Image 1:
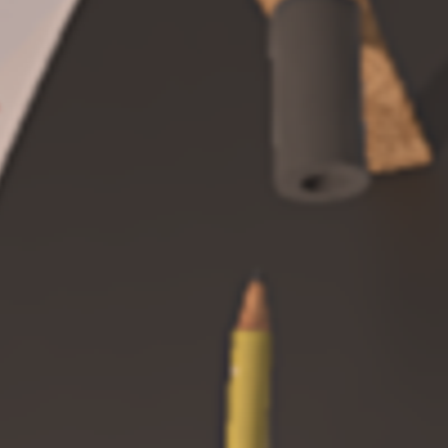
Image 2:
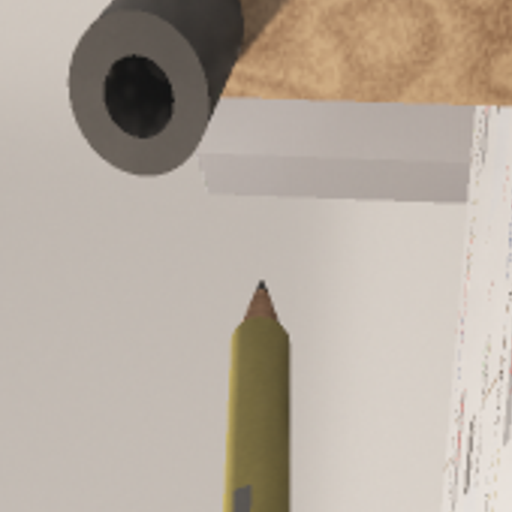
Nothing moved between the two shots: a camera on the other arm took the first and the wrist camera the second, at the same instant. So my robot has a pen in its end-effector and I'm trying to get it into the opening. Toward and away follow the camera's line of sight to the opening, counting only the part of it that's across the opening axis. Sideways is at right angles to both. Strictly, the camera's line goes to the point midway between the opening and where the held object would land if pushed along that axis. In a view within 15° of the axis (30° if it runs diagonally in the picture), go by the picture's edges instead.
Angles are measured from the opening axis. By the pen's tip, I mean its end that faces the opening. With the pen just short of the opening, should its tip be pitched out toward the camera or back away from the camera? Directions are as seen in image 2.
Back away from the camera
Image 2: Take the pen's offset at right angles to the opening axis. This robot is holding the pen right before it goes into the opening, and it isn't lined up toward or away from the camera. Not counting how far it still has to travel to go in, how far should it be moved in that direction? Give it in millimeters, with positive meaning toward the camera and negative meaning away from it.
+10.3 mm
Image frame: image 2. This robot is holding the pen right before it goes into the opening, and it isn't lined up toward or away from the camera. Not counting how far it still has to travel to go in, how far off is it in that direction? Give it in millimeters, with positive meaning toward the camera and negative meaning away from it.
-10.3 mm
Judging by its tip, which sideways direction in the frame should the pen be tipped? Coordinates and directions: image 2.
Right
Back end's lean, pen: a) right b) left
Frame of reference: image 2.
a
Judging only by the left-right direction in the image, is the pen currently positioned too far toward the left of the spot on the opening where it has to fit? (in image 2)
No
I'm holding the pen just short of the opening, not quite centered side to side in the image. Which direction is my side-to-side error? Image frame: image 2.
Rightward.
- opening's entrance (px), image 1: (322, 183)
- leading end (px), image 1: (258, 268)
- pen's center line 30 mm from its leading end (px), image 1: (249, 403)
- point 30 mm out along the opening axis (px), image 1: (331, 321)
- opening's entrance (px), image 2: (138, 97)
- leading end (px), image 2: (261, 282)
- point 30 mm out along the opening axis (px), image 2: (91, 172)
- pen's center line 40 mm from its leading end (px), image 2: (257, 468)
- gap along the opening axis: 9.8 mm
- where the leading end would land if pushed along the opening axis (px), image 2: (268, 255)
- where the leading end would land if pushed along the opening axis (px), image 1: (256, 227)
